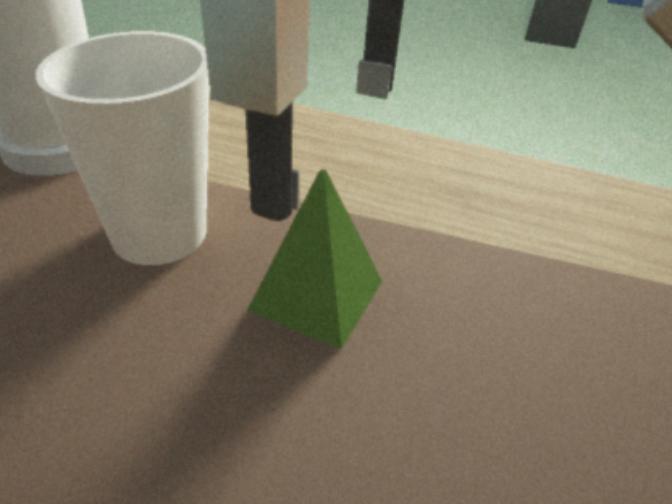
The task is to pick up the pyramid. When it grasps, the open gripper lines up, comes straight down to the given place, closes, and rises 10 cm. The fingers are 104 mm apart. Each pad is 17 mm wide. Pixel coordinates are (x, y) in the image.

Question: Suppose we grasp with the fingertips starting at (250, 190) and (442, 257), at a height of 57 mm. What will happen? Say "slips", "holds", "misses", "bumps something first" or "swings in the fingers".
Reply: holds
